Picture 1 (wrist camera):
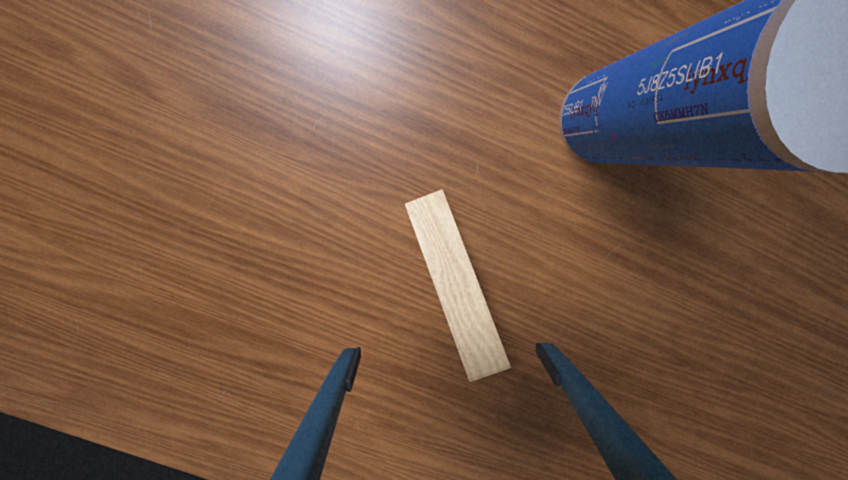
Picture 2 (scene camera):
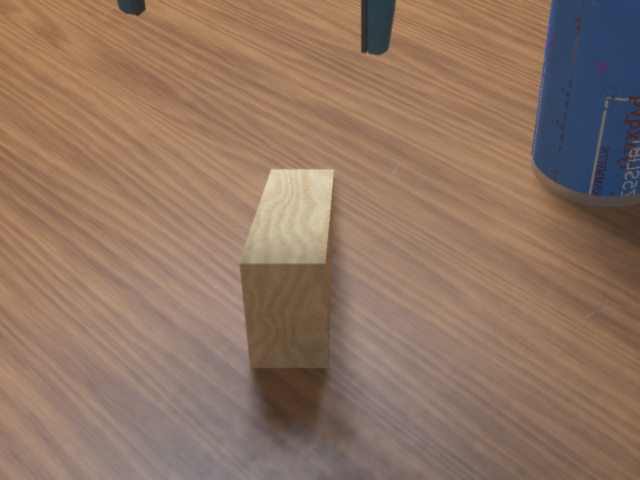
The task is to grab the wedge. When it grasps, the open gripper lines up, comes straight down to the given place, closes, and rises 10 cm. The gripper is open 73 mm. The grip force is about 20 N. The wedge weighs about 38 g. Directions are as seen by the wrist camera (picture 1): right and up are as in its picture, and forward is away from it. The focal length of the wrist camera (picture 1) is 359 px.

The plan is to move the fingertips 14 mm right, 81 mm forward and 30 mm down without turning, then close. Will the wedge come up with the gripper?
No

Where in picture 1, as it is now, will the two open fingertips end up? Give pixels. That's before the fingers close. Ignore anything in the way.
(405, 359) and (518, 356)

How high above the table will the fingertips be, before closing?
20 mm
